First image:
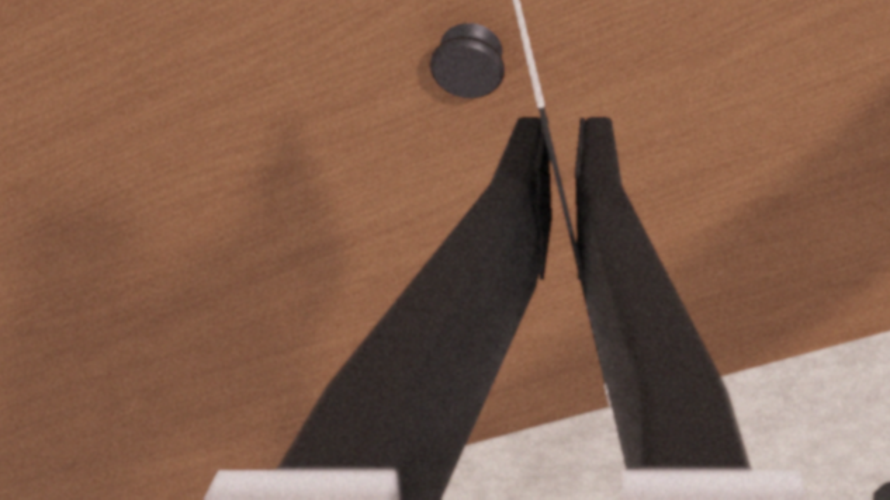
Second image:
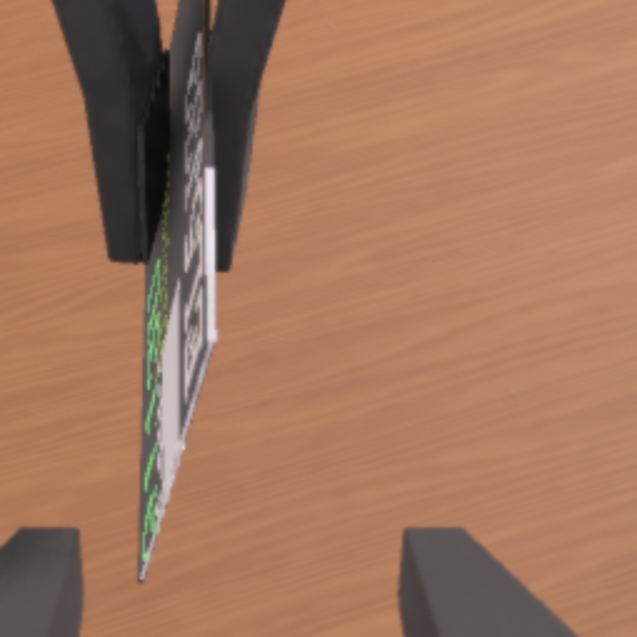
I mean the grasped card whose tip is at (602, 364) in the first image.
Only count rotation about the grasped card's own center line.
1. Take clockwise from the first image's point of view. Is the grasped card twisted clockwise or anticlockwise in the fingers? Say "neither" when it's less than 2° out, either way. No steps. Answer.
Anticlockwise
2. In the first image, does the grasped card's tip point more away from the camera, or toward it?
Away
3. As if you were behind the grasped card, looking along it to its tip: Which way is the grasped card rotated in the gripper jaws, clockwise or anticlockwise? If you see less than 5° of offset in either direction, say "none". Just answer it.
Anticlockwise
